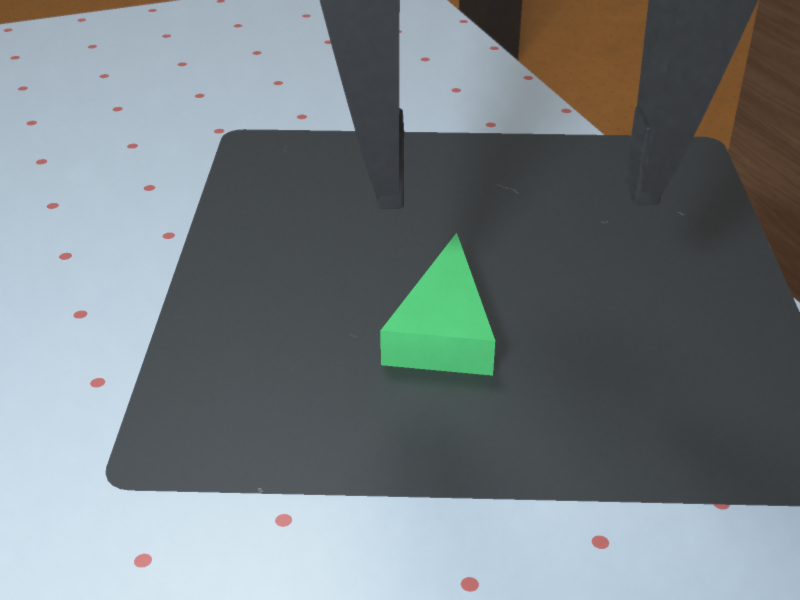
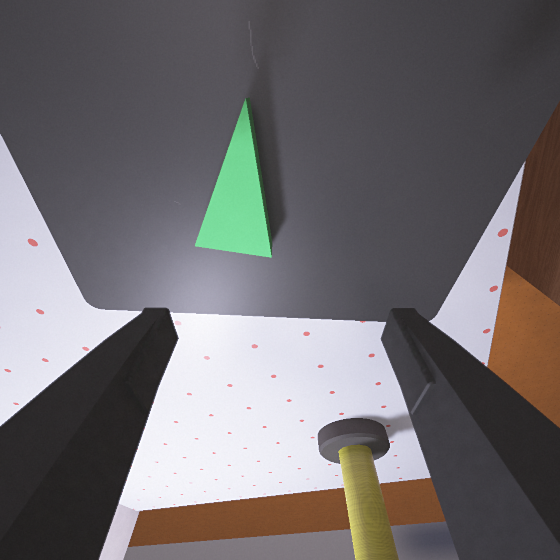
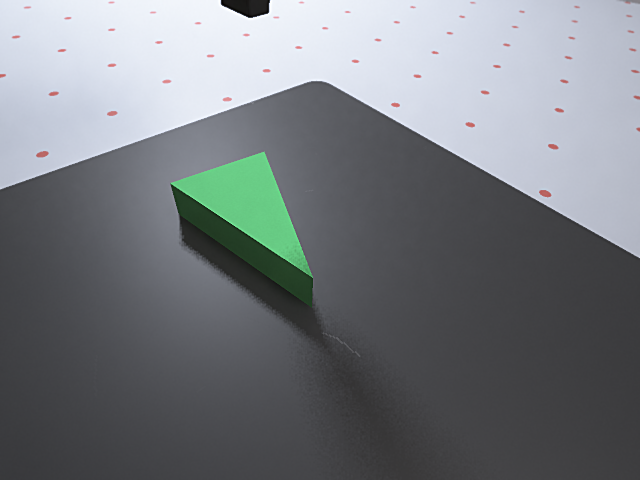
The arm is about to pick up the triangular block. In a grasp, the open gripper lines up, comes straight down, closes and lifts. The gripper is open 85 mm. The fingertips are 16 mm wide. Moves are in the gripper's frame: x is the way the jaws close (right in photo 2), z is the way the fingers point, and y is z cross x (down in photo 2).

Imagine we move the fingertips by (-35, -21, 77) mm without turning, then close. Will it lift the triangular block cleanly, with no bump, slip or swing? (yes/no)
yes

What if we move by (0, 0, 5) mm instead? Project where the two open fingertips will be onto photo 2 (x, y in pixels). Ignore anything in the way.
(179, 314) and (380, 315)

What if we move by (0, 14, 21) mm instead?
(195, 313) and (364, 313)

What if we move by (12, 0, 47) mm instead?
(225, 262) and (379, 262)

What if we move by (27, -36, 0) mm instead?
(231, 243) and (495, 244)
